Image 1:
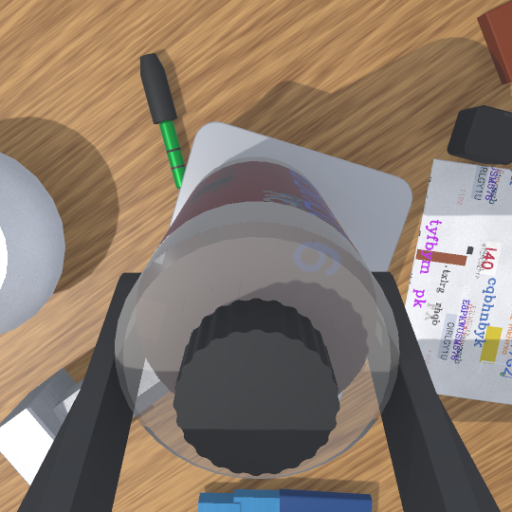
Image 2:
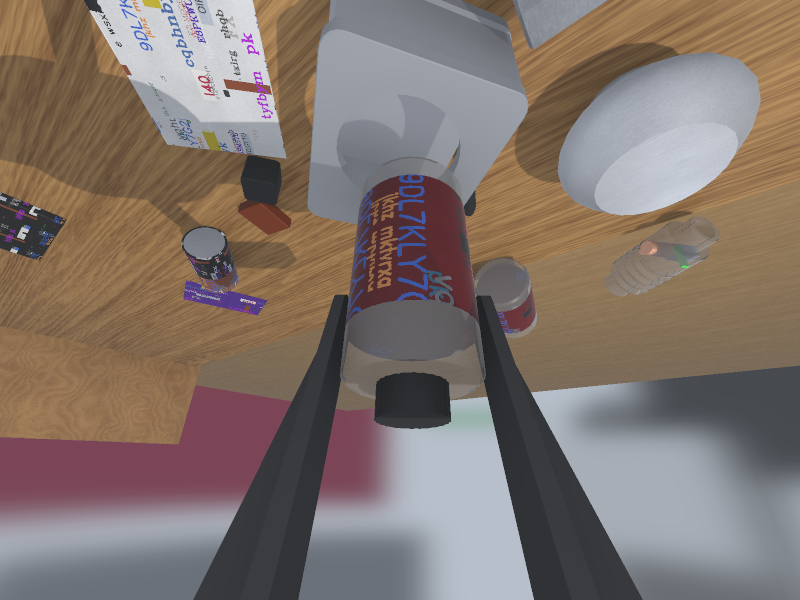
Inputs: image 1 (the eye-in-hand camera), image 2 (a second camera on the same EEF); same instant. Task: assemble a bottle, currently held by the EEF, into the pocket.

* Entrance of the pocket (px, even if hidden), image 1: (272, 289)
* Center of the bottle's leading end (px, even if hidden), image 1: (255, 228)
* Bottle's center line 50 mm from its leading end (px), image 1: (255, 277)
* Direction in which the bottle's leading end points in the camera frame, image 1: [0.03, -0.27, 0.96]
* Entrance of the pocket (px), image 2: (398, 156)
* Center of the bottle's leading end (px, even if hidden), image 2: (411, 200)
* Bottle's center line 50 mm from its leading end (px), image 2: (411, 280)
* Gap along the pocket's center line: 3.4 mm
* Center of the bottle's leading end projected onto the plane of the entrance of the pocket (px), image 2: (411, 194)
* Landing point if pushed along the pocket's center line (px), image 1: (255, 227)
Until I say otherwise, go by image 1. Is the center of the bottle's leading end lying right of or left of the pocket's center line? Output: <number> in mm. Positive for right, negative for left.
-6.3
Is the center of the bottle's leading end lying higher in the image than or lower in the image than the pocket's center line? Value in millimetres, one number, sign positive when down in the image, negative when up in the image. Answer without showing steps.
-23.0
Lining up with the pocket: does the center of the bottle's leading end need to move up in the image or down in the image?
Down
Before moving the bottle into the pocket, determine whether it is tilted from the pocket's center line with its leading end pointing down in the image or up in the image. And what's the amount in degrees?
Up, 6.3 degrees
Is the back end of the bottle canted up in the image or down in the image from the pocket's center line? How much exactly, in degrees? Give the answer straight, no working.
Down, 6.3 degrees
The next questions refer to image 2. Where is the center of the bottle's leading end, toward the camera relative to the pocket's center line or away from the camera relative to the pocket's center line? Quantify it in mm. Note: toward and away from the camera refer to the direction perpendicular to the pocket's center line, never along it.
Away, 23.1 mm
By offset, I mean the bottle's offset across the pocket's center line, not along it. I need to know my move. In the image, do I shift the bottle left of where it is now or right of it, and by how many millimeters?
Left of it, 6.1 mm
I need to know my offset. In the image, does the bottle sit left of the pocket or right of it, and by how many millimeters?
Right of it, 6.1 mm
